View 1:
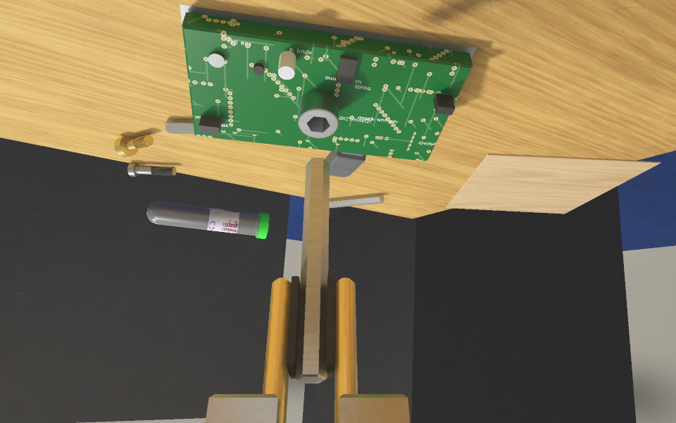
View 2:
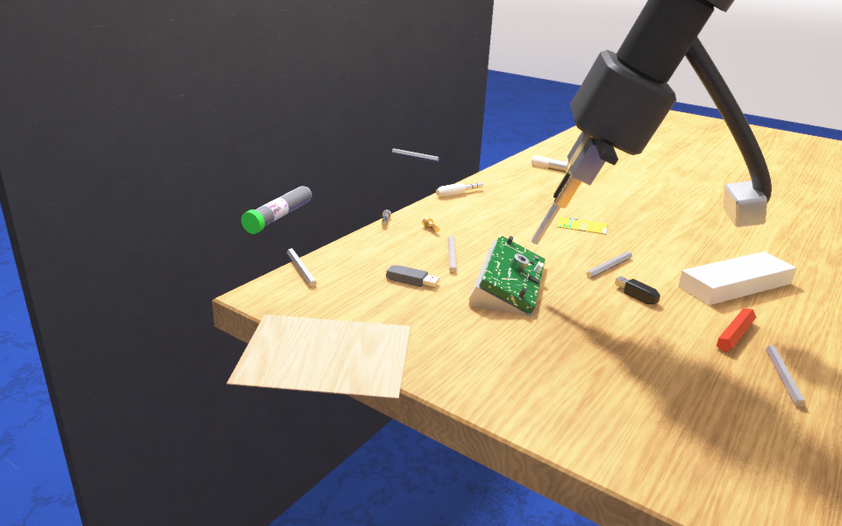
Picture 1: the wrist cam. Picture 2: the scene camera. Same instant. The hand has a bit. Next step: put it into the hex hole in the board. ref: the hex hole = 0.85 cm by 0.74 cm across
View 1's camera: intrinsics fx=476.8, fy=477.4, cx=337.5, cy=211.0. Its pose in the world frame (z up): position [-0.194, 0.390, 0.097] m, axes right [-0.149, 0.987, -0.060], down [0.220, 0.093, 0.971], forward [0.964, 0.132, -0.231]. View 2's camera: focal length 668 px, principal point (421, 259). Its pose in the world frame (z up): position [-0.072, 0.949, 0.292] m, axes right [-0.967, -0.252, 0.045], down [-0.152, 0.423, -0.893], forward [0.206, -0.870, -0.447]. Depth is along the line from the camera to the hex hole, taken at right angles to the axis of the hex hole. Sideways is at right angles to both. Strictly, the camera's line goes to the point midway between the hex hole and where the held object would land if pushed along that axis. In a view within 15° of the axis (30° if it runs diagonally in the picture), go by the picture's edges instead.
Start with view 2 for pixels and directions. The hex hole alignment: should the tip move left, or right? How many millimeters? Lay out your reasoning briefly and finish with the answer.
Tip at (534, 242), hex hole at (522, 258)
Gap along the axis ≈ 19.6 mm
Pushed straight in, it lands at (523, 259)
Its miss has a component of 1.7 px right
Scale that way ≈ 1.12 px/mm
Offset = 1.7 / 1.12 = 1.5 mm
Answer: 1.5 mm left
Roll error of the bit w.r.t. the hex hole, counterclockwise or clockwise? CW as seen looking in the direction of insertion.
Counterclockwise
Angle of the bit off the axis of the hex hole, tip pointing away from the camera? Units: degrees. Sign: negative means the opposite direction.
0
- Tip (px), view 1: (317, 163)
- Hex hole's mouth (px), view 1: (318, 124)
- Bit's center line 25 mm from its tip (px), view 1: (315, 227)
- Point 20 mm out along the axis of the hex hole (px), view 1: (316, 167)
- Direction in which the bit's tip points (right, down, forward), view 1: [0.00, -0.82, 0.57]
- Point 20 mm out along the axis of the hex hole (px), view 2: (532, 241)
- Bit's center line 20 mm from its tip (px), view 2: (545, 224)
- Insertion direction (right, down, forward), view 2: [-0.40, 0.77, 0.49]
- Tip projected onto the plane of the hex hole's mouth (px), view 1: (319, 121)
